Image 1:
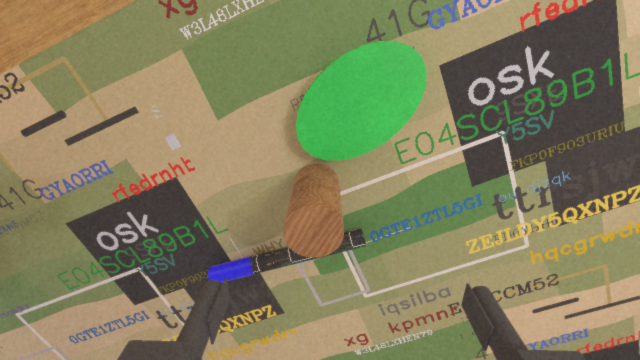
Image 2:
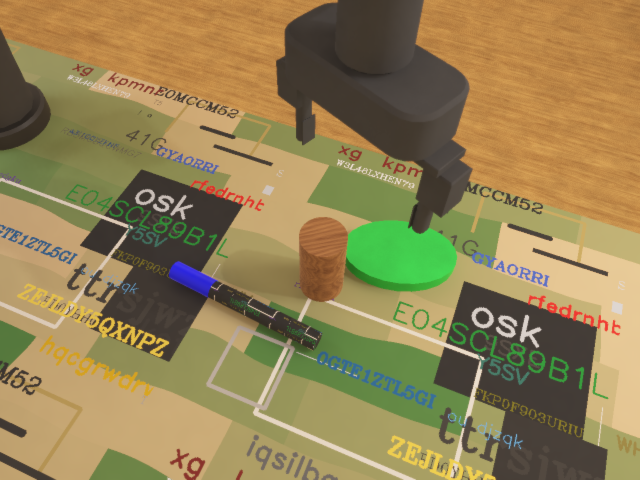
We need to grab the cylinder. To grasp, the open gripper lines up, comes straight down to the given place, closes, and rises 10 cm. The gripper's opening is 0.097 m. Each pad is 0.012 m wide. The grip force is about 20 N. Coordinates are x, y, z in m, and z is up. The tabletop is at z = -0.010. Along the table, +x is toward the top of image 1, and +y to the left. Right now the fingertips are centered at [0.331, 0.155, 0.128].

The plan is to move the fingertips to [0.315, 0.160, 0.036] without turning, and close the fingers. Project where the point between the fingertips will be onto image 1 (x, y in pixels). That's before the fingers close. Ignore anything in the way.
[330, 213]

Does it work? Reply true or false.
true
